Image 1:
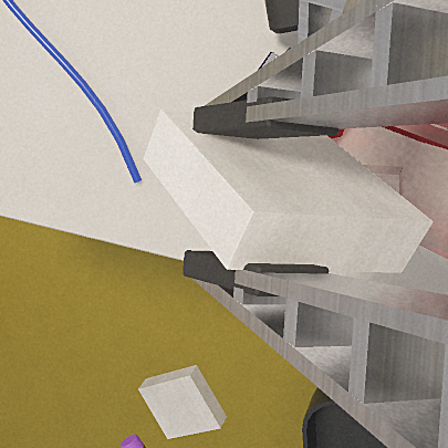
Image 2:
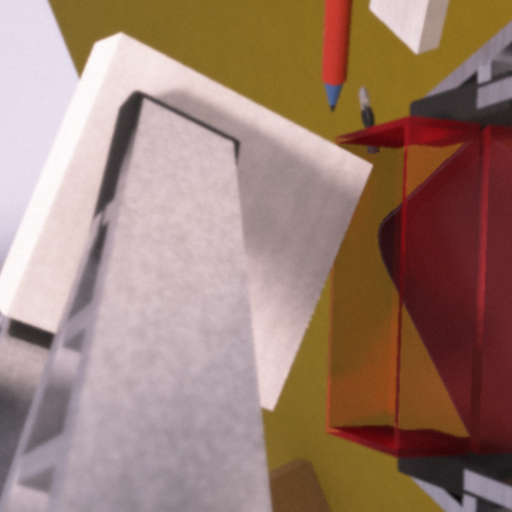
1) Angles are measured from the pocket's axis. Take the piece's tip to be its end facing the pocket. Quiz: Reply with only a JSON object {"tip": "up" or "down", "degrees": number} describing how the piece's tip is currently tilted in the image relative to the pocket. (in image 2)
{"tip": "down", "degrees": 19}
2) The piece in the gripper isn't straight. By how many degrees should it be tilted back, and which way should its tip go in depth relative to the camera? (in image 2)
4°, tip toward the camera
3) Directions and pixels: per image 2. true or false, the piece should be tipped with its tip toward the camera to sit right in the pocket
true
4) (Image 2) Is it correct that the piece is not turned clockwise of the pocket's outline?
No
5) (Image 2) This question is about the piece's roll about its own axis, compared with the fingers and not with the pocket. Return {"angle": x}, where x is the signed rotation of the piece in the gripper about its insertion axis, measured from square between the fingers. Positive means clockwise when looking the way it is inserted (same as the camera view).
{"angle": 31}
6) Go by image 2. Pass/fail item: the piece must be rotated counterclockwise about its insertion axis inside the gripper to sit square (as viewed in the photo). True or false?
True
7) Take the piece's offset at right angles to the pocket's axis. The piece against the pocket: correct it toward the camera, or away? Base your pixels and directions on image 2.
toward the camera
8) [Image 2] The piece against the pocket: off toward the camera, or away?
away
